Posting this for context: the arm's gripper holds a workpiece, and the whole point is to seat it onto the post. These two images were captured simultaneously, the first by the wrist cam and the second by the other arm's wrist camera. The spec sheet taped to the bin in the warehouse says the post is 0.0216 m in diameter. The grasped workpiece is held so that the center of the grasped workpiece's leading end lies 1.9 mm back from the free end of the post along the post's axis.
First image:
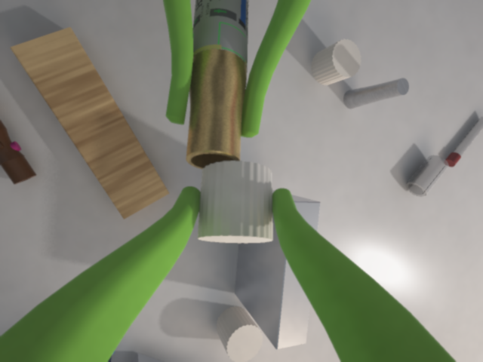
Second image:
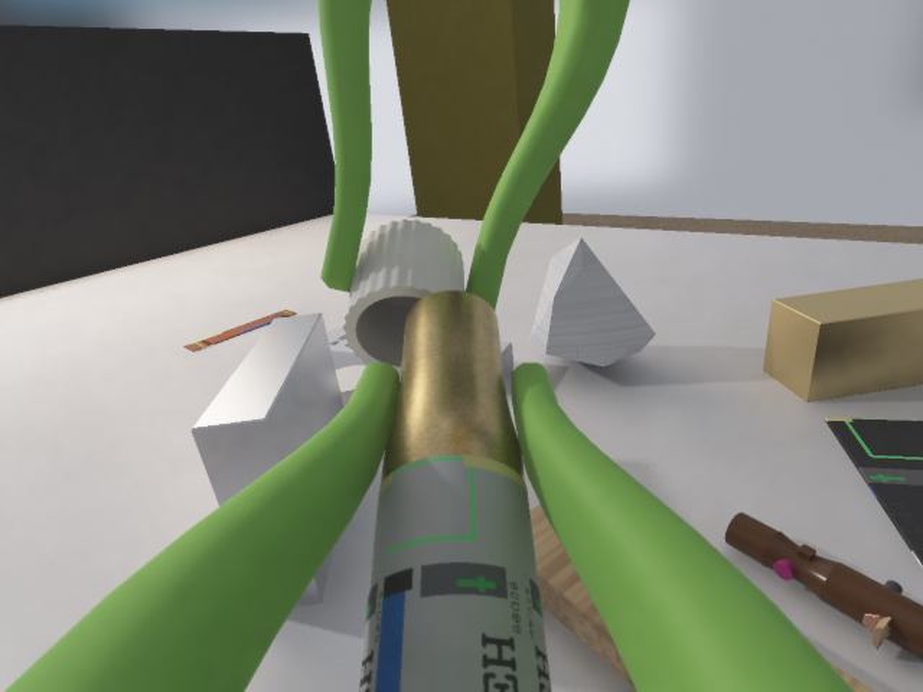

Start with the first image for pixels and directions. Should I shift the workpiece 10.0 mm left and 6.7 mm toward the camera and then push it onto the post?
Yes. It's already straight, so go ahead.
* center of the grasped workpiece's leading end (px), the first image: (237, 173)
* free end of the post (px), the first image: (213, 162)
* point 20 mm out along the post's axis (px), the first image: (210, 211)
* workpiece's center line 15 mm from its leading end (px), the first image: (236, 208)
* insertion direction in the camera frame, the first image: [0.02, -0.95, 0.30]
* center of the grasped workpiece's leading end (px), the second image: (405, 334)
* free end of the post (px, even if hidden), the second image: (451, 325)
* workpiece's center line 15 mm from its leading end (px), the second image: (408, 294)
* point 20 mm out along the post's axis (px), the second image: (451, 273)
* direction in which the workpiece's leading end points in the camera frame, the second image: [0.03, 0.70, -0.72]
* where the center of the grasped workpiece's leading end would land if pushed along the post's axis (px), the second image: (404, 339)
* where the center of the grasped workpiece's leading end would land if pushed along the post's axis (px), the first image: (237, 169)
